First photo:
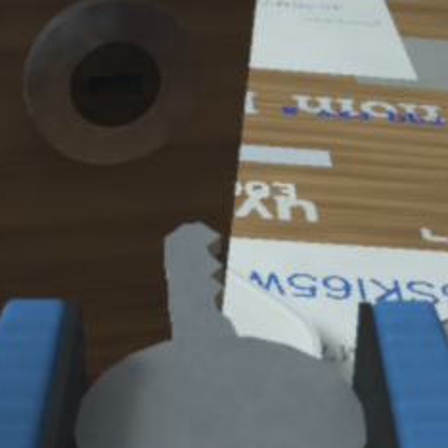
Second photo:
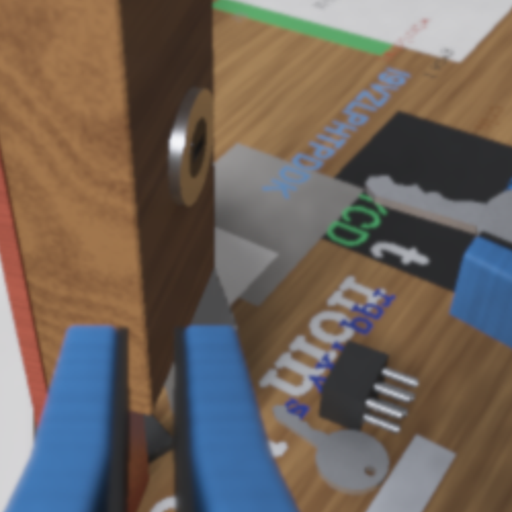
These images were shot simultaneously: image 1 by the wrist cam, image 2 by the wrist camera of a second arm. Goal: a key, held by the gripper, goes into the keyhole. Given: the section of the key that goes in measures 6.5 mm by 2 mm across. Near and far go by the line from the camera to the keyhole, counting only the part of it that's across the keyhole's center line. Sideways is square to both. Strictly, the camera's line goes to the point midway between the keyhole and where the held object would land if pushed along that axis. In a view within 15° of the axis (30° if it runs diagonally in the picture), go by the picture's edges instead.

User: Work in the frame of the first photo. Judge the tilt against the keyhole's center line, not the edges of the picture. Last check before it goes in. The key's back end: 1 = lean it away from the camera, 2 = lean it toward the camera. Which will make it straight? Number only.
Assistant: 1

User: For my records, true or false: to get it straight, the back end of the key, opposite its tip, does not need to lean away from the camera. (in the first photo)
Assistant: False

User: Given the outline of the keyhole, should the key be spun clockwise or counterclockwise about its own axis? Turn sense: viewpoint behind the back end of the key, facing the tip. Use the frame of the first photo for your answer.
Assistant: Clockwise

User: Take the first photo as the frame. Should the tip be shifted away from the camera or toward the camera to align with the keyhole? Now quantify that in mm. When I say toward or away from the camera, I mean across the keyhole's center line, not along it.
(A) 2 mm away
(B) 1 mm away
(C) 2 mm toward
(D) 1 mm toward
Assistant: C

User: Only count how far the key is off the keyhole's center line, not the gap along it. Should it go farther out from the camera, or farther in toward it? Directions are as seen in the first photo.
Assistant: Farther in toward the camera, 2 mm.

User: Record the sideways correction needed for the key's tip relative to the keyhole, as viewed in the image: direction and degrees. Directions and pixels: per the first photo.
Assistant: Left, 11°

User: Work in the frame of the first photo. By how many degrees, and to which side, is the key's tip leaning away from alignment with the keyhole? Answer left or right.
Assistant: 11 degrees, right

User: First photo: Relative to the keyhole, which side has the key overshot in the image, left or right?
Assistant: Left

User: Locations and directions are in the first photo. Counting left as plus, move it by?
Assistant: -1 mm
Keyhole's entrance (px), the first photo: x=115, y=85
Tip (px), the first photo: x=192, y=231
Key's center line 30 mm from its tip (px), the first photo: x=216, y=403
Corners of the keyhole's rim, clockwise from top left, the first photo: x=89, y=77, x=142, y=74, x=141, y=93, x=88, y=96
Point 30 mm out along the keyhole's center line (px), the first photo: x=182, y=193
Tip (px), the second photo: x=367, y=184
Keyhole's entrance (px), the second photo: x=198, y=148
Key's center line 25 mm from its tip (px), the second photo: x=497, y=223
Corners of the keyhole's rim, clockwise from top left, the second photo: x=203, y=132, x=203, y=143, x=193, y=163, x=192, y=152
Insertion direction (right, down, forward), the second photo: [-0.94, -0.18, 0.28]
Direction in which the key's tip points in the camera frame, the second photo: [-0.84, -0.31, 0.45]
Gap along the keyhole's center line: 34 mm
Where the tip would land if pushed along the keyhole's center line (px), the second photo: x=198, y=158
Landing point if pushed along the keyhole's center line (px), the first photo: x=114, y=102

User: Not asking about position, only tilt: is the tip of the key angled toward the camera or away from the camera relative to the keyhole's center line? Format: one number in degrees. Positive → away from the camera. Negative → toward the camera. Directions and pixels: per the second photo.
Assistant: +12

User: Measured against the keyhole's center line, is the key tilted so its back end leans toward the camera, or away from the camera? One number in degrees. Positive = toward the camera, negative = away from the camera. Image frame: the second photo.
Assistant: +12

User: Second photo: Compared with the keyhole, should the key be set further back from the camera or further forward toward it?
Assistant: Further forward

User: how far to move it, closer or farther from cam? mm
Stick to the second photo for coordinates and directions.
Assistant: closer, 2 mm
